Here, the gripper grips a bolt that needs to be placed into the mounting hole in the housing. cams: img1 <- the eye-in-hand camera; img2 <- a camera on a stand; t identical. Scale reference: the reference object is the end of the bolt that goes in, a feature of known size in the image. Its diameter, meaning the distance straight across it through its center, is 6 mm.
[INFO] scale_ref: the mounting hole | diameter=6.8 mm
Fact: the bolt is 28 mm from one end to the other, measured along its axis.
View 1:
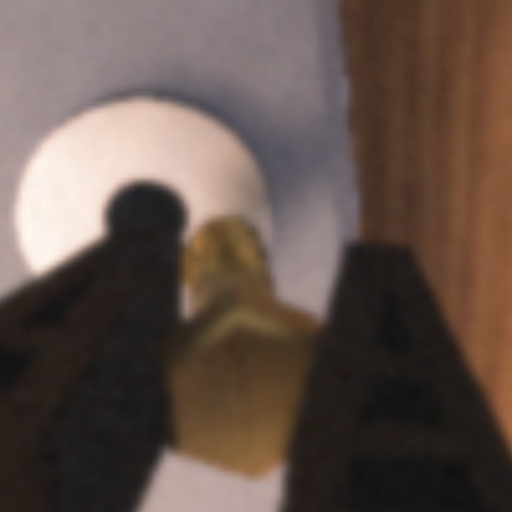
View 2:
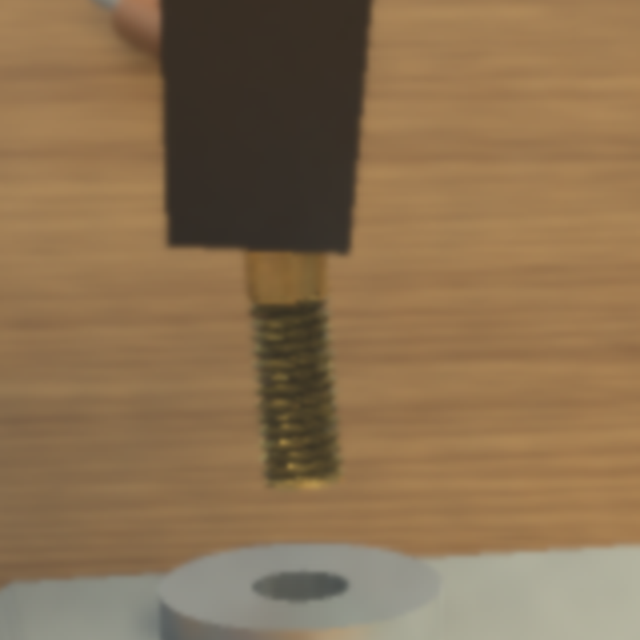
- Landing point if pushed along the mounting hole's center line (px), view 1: (231, 224)
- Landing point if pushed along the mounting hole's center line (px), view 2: (305, 556)
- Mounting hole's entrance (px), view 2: (301, 586)
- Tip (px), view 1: (225, 249)
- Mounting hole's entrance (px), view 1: (146, 219)
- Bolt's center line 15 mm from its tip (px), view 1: (236, 320)
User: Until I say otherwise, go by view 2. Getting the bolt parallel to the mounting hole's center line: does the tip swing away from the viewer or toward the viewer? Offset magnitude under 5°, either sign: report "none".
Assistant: Away
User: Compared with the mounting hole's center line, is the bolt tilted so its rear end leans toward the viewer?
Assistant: No
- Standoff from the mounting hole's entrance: 5.6 mm
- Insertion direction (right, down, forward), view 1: [-0.13, -0.26, 0.96]
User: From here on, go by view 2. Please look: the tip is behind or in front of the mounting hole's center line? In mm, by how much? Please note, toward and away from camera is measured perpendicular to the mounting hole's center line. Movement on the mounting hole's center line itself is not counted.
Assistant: 6.7 mm behind
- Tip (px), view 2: (303, 482)
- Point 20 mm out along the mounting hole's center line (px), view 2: (294, 311)
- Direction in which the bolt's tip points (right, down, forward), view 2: [0.05, 0.98, 0.19]
